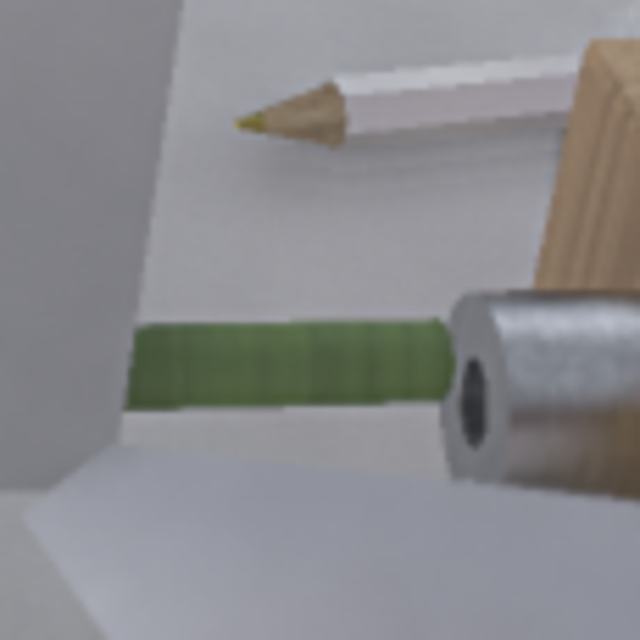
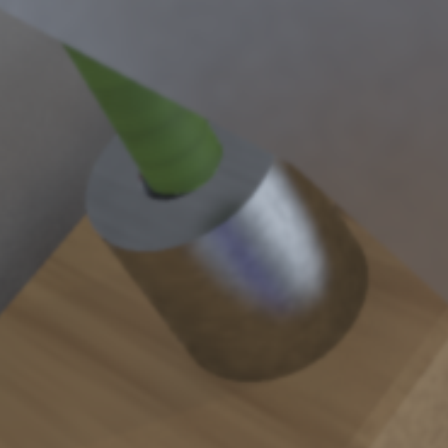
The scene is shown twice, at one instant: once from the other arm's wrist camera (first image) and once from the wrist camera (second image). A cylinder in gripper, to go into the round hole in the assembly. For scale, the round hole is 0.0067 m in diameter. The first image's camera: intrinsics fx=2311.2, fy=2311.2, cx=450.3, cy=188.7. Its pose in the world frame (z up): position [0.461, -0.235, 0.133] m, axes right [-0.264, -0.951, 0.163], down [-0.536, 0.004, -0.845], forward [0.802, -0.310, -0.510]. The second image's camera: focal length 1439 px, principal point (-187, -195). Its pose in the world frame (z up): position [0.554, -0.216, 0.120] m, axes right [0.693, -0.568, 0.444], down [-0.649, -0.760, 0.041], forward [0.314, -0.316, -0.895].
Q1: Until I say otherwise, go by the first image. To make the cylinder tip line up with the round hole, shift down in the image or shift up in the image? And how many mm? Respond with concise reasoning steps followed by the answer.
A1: Tip at (449, 360), round hole at (472, 402)
Gap along the axis ≈ 3.3 mm
Pushed straight in, it lands at (492, 359)
Its miss has a component of 42.3 px up in the image
Scale that way ≈ 13.46 px/mm
Offset = 42.3 / 13.46 = 3.1 mm
=> Down, 3.1 mm
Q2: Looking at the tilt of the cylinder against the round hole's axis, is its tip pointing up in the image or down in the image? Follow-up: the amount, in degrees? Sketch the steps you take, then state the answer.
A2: Tip at (449, 360)
20 mm back along its center line: (174, 367)
If it were straight, that would be at (179, 368)
The difference has a component of 1.9 px up in the image
At about 14.13 px/mm, that's 1.9 / 14.13 = 0.1 mm
Its back end leans asin(0.1 / 20) = 0° that way
=> 0°
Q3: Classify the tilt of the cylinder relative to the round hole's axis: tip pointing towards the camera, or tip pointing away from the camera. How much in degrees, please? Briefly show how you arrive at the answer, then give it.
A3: If it were straight, the cylinder would be seen about 72° from end-on
It's seen about 79° from end-on
Its back end leans 79 - 72 = 7° away from the camera, so its tip points towards the camera
=> Towards, 7°
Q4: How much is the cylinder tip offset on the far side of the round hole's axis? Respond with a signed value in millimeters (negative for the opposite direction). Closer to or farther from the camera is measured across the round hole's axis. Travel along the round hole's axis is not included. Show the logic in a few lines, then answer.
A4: The first image: tip at (449, 360), round hole at (472, 402)
The second image: tip at (189, 172), round hole at (178, 165)
Let g be the gap along the axis, d the offset away from the first image's camera, and s the offset downward in the first image
s ≈ -3.1 mm
In the first image it looks 1.6 mm out along the axis: 0.95 g + 0.32 d = 1.6
In the second image it looks 0.4 mm across the axis (right is positive): 0.49 d - 0.87 s = 0.4
Solving: g = 3.3 mm, d = -4.7 mm
=> -4.7
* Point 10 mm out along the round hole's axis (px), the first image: (345, 406)
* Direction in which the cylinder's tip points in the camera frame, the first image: [0.98, -0.01, 0.19]
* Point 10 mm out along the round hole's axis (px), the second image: (115, 76)
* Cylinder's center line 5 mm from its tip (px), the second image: (158, 120)
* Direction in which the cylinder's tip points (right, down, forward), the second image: [0.52, 0.82, 0.22]
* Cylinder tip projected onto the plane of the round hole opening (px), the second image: (210, 202)
